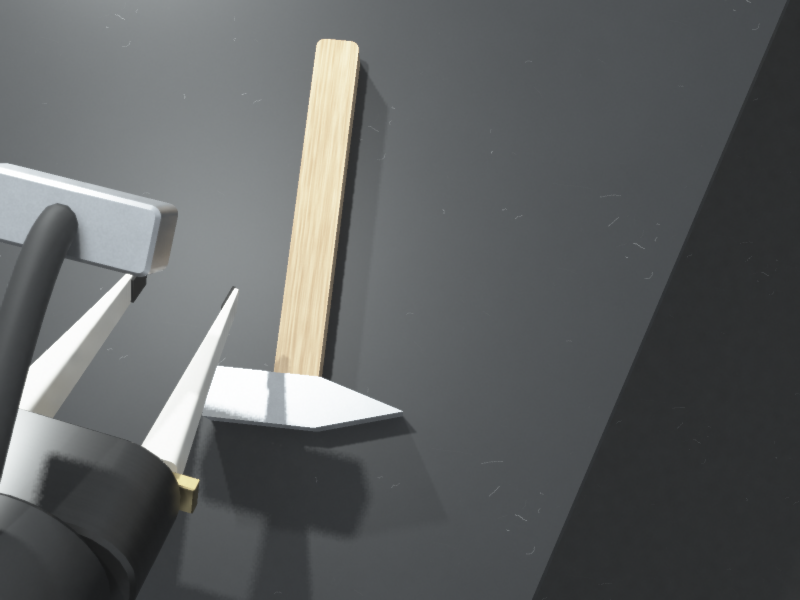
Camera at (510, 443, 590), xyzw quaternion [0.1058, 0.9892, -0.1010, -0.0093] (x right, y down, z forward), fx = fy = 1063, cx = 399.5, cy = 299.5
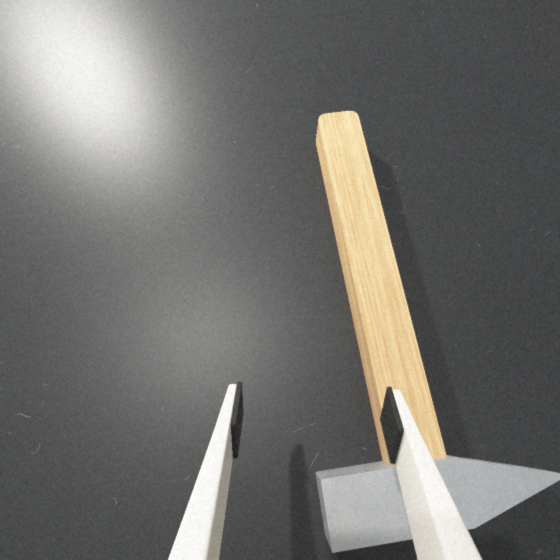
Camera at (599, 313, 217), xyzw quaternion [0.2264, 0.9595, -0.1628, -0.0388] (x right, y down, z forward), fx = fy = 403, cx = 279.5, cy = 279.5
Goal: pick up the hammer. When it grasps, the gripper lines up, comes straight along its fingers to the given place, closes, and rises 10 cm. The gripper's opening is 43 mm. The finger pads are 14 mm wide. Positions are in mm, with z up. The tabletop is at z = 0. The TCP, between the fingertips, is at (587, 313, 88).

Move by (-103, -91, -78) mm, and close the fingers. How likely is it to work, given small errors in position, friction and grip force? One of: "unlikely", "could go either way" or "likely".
unlikely

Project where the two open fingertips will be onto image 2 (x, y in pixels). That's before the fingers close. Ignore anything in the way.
(347, 181) and (419, 183)

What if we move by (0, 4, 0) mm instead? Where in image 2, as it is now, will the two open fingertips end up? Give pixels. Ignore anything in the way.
(249, 411) and (390, 416)

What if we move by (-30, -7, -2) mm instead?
(318, 335) and (449, 339)

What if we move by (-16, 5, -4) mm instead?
(294, 389) and (429, 393)

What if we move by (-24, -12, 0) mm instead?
(296, 329) and (428, 333)
